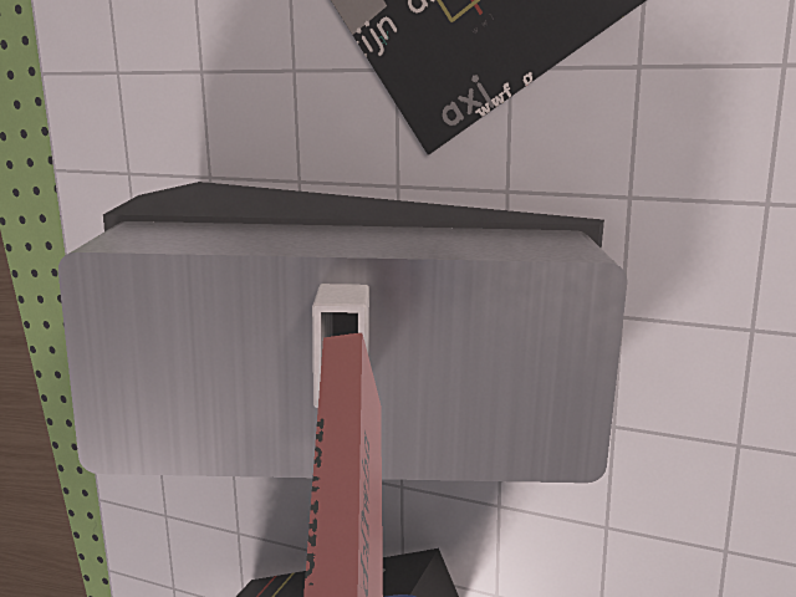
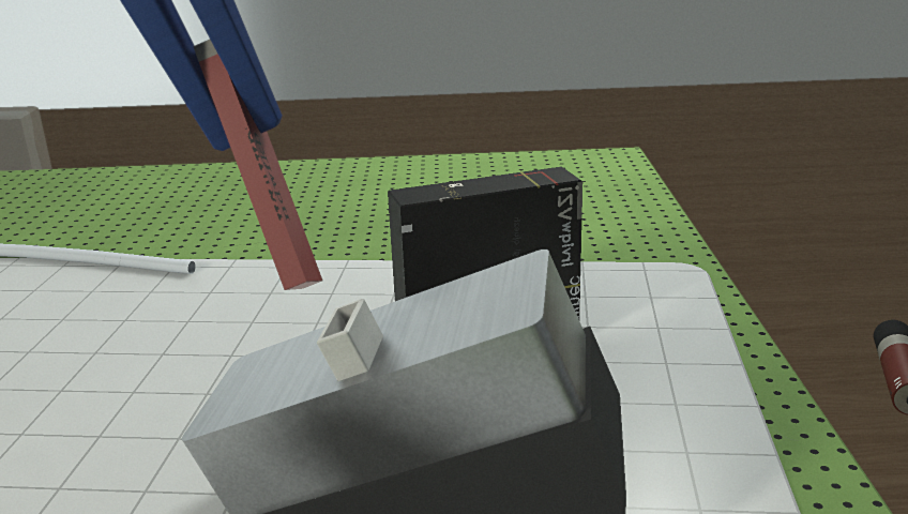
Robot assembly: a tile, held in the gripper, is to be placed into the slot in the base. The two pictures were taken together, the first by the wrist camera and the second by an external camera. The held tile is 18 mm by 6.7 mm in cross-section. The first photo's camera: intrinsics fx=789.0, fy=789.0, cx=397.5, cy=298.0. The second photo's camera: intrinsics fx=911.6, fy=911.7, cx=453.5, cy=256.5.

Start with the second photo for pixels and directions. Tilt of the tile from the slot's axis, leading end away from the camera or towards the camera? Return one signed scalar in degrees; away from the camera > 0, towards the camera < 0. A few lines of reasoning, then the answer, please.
If it were straight, the tile would be seen about 74° from end-on
It's seen about 94° from end-on
Its rear end leans 94 - 74 = 20° away from the camera, so its leading end points towards the camera
Final answer: -20
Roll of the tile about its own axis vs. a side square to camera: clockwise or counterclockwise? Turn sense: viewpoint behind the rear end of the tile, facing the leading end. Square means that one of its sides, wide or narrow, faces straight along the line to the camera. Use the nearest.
Clockwise
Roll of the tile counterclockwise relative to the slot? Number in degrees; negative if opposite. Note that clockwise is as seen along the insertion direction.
11
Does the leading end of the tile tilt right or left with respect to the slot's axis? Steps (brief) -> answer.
Leading end at (304, 285)
50 mm back along its center line: (243, 122)
If it were straight, that would be at (217, 126)
The difference has a component of 24.8 px right
At about 3.66 px/mm, that's 24.8 / 3.66 = 6.8 mm
Its rear end leans asin(6.8 / 50) = 8° that way, so its leading end points left
Final answer: Left
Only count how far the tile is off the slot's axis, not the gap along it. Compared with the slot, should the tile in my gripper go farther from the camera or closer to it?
It should go farther from the camera.
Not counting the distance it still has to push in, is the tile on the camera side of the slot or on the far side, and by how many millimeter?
On the camera side, 1.2 mm.
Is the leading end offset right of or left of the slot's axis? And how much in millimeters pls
Left, 4.4 mm
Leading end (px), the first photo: (353, 372)
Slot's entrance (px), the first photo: (339, 357)
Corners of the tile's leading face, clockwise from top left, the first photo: (323, 336), (362, 331), (381, 405), (344, 409)
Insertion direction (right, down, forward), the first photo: [0.00, -0.30, 0.96]
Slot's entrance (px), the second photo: (340, 319)
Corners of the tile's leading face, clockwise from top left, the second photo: (284, 290), (306, 281), (323, 280), (302, 289)
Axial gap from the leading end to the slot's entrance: 14.5 mm
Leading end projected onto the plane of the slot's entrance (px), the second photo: (327, 327)
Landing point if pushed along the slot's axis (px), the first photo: (357, 343)
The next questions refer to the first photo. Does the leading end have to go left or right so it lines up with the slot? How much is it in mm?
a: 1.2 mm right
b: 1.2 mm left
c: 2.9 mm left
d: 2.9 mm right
c
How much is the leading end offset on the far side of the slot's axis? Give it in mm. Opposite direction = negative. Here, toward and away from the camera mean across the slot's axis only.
-3.5
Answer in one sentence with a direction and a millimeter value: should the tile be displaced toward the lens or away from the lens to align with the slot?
It should be displaced 3.5 mm away from the lens.
